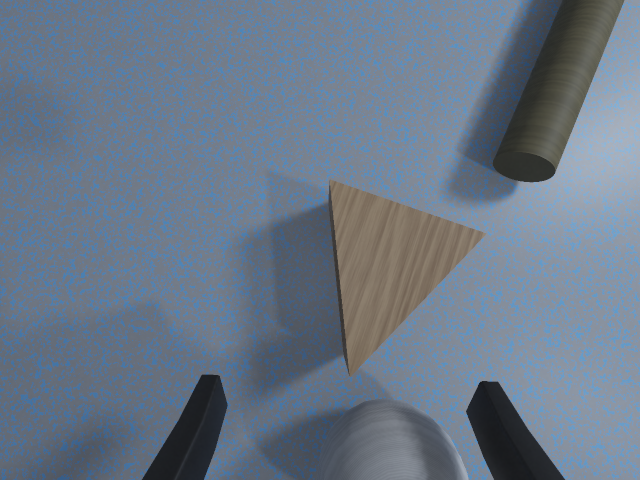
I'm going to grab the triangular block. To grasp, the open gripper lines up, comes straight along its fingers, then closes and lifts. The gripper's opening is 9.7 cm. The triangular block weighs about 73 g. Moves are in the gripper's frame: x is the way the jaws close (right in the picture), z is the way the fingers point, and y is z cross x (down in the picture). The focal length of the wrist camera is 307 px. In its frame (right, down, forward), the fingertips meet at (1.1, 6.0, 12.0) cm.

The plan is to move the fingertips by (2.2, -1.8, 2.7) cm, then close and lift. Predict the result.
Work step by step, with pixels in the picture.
Open fingertips: (284, 308) and (509, 313)
Their height above the table: 4.1 cm
Way in: clear.
The fingers overlap it by 0.8 cm from their tips.
They meet a corner or a slope.
That's too steep for friction to hold.
Answer: It slips out of the fingers as they lift.
